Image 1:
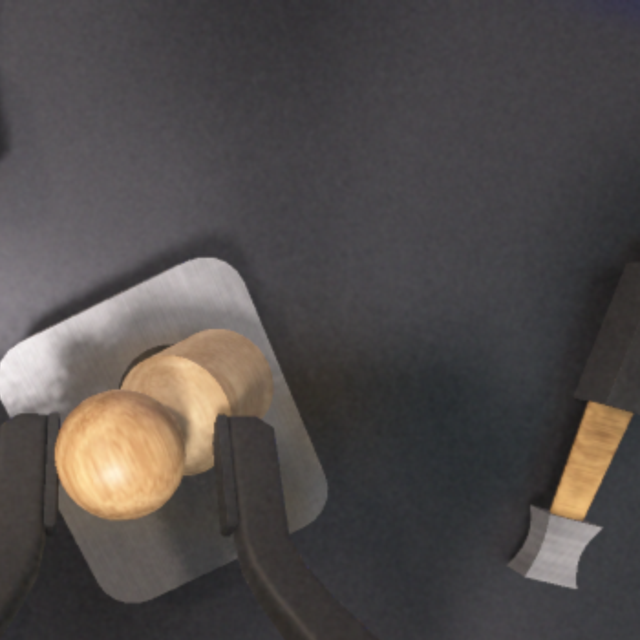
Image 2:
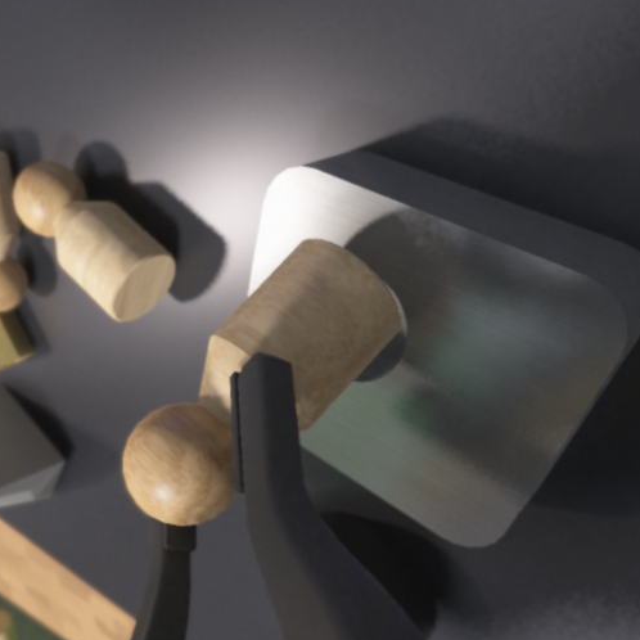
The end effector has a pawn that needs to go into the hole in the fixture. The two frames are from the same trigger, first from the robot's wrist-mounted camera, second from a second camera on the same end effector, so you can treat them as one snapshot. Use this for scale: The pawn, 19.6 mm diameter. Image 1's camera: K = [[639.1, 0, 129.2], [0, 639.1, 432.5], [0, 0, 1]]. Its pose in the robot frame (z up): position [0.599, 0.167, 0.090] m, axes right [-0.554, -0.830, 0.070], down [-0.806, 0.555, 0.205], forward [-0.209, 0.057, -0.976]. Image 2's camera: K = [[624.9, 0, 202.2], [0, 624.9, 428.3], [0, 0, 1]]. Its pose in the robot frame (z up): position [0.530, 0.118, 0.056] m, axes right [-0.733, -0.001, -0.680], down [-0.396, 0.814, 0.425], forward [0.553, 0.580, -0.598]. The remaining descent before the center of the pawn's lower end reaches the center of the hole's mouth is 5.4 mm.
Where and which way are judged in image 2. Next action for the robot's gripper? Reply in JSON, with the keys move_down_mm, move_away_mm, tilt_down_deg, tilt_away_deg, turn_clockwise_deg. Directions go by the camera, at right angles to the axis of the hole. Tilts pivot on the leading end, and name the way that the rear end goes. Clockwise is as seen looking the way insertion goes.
{"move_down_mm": 5.3, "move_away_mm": 7.4, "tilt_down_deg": -17, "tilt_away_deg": -31, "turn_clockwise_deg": 0}
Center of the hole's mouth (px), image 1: [170, 397]
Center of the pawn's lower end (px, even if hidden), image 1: [221, 382]
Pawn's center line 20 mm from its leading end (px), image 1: [172, 417]
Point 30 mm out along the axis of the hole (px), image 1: [198, 428]
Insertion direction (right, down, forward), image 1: [-0.07, -0.20, 0.98]
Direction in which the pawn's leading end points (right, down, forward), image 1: [0.49, -0.34, 0.80]
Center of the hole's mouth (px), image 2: [350, 325]
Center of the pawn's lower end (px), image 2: [349, 286]
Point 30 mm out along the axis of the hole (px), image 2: [230, 398]
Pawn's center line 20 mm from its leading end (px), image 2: [258, 384]
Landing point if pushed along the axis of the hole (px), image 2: [368, 276]
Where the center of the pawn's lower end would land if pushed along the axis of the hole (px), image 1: [215, 378]
